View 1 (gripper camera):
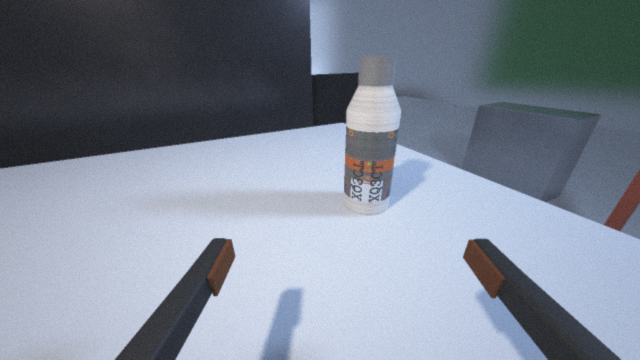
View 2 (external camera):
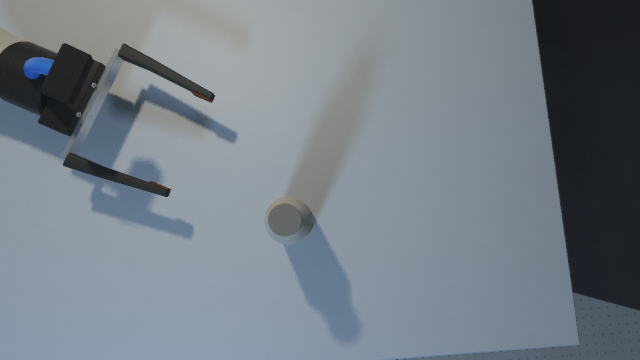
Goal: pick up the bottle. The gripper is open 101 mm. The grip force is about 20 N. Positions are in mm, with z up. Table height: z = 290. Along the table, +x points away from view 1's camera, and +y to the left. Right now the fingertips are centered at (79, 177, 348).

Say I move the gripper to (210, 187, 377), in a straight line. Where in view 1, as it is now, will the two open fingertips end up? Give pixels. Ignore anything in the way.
(265, 118) and (380, 117)

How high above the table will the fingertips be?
87 mm

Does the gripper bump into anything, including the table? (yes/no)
yes

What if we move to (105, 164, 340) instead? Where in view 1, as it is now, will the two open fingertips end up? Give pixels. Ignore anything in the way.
(275, 225) and (459, 225)

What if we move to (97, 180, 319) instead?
(249, 264) and (429, 265)
